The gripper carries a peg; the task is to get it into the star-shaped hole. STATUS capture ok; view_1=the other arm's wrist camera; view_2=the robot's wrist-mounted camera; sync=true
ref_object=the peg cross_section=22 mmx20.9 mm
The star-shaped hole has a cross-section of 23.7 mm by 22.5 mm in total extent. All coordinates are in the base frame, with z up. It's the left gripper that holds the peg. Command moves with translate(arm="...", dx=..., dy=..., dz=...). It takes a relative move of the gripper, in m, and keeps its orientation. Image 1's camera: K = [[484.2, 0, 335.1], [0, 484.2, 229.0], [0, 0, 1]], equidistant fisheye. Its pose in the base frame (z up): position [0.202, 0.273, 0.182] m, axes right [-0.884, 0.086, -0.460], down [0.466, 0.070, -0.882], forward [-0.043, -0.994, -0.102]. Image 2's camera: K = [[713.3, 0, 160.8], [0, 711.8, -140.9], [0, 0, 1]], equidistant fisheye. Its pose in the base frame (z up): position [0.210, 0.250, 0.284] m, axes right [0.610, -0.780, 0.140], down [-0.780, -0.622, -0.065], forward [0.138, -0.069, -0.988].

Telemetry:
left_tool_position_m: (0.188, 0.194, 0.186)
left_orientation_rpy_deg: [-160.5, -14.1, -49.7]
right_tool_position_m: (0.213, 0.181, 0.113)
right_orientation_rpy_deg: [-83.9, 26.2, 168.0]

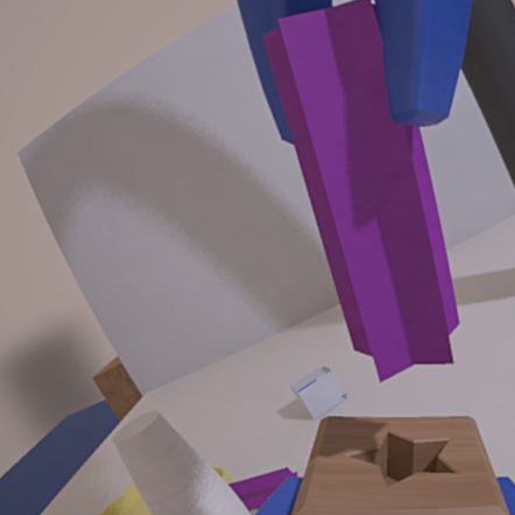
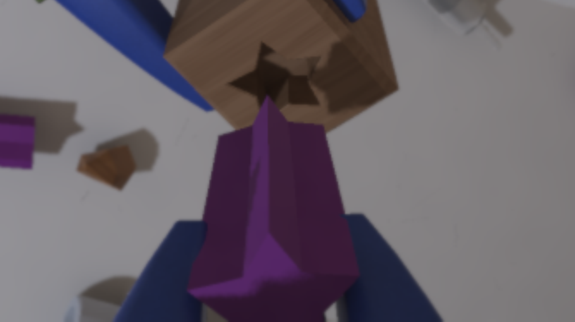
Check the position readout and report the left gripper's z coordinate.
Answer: 0.186 m
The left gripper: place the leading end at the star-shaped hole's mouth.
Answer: translate(arm="left", dx=0.011, dy=-0.002, dz=-0.023)
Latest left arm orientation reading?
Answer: [-160.5, -14.1, -49.7]
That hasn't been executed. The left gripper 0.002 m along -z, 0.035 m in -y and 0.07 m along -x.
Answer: translate(arm="left", dx=-0.070, dy=-0.035, dz=-0.002)
